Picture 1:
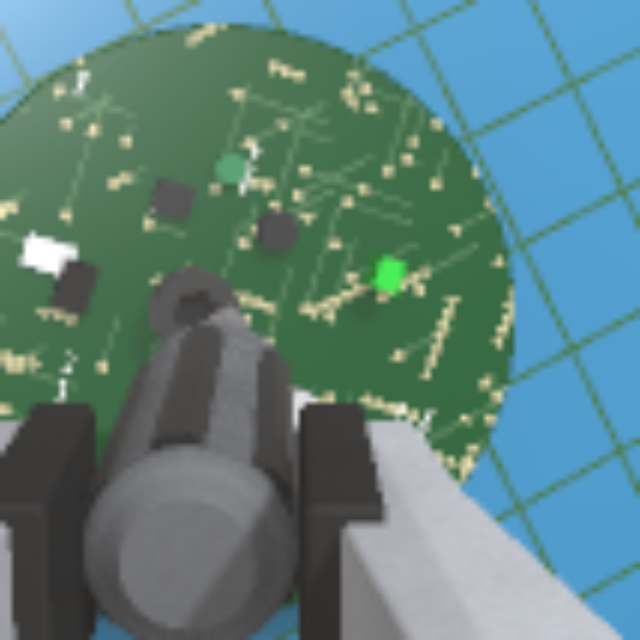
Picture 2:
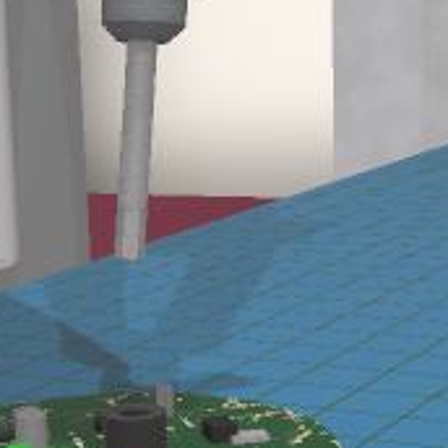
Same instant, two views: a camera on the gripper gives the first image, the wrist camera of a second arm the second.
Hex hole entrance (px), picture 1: (196, 314)
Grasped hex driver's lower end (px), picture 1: (228, 327)
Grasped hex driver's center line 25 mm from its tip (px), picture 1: (222, 362)
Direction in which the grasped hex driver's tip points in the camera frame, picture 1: [0.00, -0.16, 0.99]
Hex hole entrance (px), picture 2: (134, 411)
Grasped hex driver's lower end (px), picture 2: (128, 260)
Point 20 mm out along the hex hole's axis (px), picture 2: (130, 313)
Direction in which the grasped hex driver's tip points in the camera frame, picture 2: [-0.05, 0.99, 0.16]
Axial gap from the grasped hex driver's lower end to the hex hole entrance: 0.0309 m
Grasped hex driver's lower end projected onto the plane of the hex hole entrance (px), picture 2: (135, 413)
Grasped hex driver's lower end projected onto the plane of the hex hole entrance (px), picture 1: (200, 305)

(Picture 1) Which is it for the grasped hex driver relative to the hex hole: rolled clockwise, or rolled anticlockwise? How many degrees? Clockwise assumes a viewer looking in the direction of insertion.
Hard to tell from this view: somewhere between 11.0° anticlockwise and 47.0° anticlockwise. I'd look again from closer, or from another side.

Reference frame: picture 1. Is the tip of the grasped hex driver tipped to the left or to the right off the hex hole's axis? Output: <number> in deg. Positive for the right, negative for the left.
+9.3

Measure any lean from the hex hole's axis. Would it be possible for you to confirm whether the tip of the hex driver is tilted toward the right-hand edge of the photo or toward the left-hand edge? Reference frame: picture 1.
It is tilted toward the right-hand edge.

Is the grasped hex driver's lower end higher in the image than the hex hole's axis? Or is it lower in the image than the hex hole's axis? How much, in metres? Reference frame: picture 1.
0.0013 m higher

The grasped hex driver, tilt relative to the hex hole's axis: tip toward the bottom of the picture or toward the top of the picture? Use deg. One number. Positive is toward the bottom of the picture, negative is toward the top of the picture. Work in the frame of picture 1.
-3.5

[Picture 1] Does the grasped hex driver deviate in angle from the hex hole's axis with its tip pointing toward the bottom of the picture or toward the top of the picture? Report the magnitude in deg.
3.5° up
